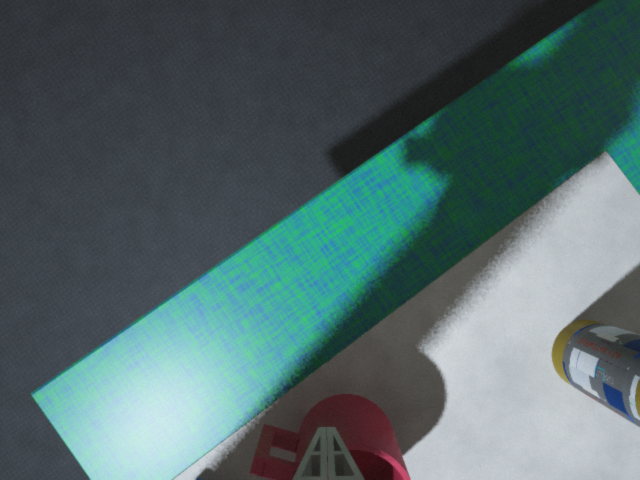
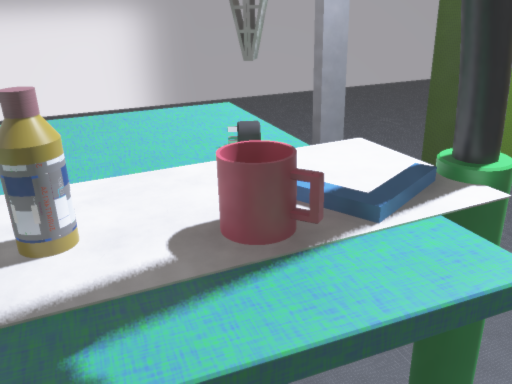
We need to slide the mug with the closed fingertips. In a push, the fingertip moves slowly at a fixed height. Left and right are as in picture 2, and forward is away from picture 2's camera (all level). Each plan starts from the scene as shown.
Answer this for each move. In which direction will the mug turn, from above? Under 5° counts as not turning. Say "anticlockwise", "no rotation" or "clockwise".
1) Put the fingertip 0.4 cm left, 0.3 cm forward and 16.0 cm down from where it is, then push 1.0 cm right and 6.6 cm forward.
no rotation
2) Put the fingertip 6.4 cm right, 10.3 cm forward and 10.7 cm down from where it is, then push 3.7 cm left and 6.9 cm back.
clockwise
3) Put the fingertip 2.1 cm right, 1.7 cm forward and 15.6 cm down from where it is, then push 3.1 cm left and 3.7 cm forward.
clockwise
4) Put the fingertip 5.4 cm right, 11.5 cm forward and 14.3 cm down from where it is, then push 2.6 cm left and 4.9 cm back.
clockwise
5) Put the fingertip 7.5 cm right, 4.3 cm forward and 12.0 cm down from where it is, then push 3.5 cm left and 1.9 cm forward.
no rotation
